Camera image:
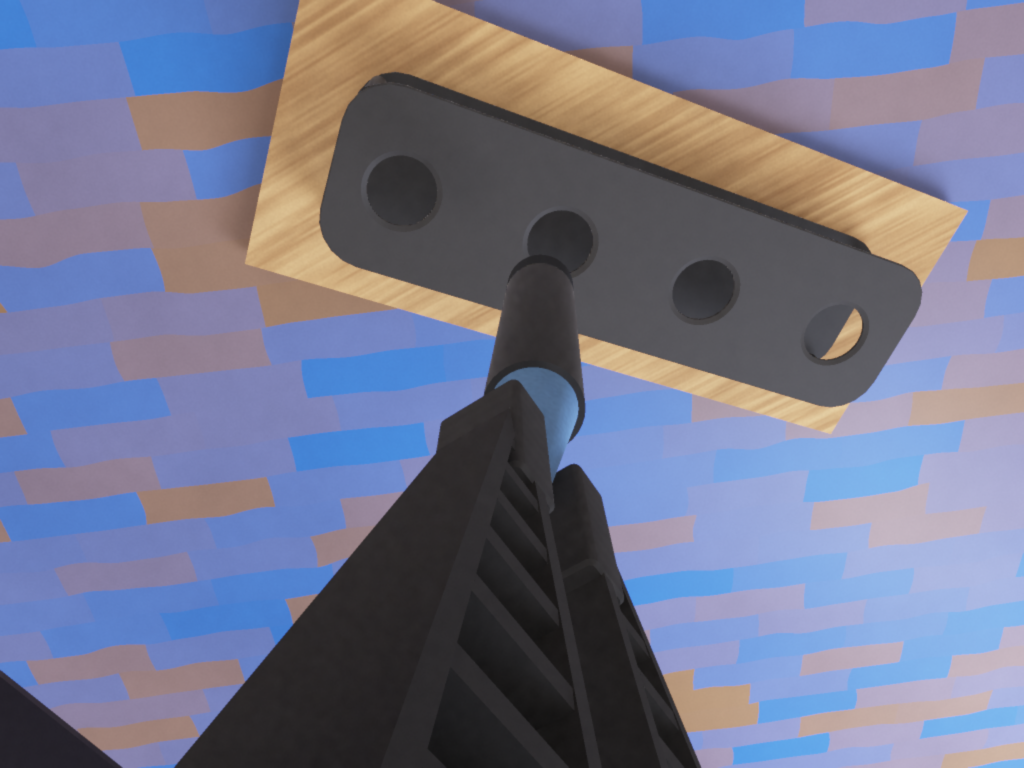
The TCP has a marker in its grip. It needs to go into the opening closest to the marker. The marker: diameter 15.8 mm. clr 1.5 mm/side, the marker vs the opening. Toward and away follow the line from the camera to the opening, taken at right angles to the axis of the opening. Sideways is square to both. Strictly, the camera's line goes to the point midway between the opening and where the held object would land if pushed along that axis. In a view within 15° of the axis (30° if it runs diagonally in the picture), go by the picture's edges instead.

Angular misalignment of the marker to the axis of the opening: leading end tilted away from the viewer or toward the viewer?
Away

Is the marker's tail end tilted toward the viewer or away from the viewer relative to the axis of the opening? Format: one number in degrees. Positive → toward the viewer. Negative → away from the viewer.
8

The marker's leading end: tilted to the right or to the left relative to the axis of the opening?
Right

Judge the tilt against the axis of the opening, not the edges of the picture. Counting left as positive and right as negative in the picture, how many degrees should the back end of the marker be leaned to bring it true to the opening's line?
-5°

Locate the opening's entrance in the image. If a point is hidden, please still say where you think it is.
[560, 244]

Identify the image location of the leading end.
[540, 286]

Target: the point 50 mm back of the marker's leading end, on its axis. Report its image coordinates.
[536, 358]

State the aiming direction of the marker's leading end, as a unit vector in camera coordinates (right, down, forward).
[0.05, -0.38, 0.92]

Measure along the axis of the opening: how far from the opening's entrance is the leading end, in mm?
33 mm

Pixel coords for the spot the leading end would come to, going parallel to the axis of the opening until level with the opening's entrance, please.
[525, 245]
